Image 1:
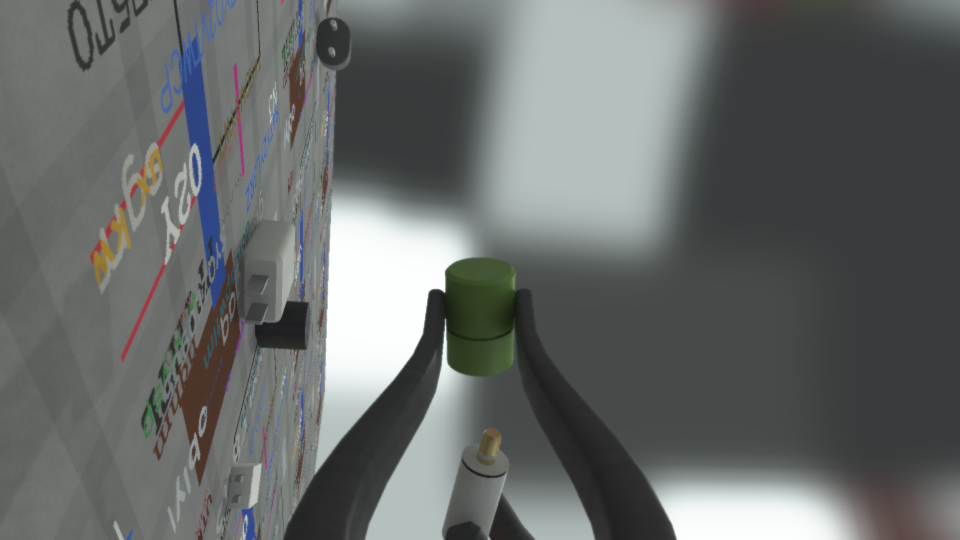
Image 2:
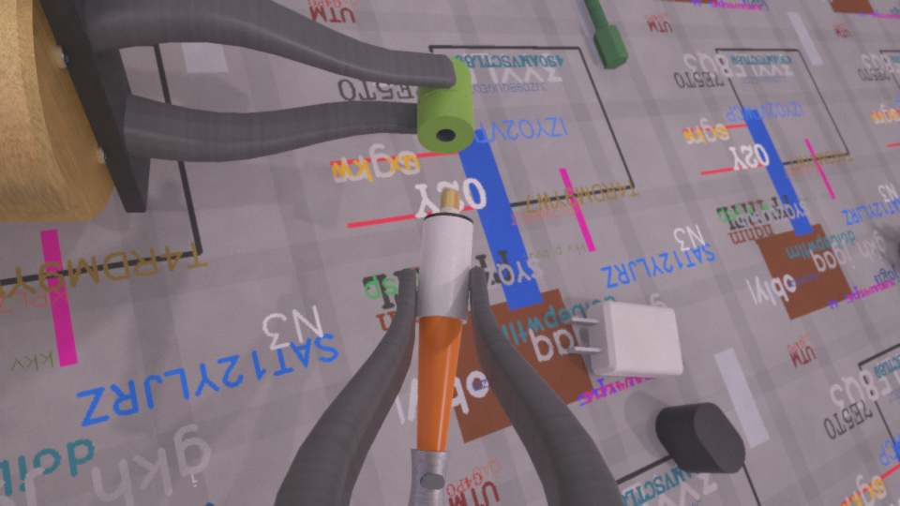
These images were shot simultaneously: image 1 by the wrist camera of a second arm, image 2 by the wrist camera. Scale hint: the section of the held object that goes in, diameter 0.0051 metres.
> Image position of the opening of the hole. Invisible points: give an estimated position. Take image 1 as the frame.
[480, 358]
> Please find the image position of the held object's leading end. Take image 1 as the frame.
[493, 432]
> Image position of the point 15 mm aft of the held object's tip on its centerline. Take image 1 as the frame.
[480, 479]
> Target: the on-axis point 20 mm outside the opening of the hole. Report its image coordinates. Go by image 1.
[480, 426]
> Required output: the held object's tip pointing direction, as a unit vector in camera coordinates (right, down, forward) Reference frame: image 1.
[0.23, -0.92, -0.32]
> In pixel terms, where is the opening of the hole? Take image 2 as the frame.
[445, 135]
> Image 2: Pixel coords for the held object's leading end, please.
[450, 191]
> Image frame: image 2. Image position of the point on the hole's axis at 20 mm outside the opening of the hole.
[447, 192]
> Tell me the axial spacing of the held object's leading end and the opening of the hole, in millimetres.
22 mm
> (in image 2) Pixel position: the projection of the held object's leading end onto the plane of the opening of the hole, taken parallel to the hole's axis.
[448, 127]
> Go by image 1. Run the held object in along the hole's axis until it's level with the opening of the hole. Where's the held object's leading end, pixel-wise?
[493, 358]
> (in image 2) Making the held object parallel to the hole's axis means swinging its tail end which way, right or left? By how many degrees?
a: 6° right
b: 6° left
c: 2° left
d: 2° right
a
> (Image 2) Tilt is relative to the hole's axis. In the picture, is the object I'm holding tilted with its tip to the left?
No
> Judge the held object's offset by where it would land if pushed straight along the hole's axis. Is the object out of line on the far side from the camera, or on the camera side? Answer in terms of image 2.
On the camera side, 3 mm.
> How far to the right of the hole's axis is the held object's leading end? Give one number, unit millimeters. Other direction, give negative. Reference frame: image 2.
1
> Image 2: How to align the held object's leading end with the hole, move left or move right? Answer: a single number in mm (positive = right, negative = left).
-1
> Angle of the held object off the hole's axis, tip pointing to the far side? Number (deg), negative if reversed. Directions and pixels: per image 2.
-12
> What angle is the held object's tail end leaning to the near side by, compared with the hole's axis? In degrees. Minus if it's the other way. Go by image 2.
-12
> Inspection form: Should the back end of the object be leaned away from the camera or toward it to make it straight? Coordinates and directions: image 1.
The back end should be leaned 2° away from the camera.
